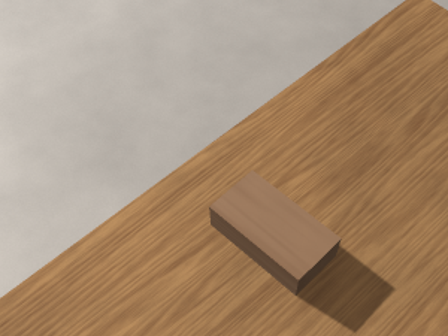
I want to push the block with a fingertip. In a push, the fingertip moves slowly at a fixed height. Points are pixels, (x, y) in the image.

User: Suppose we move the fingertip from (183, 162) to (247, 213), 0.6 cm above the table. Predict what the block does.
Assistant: It slides along with almost no turn.
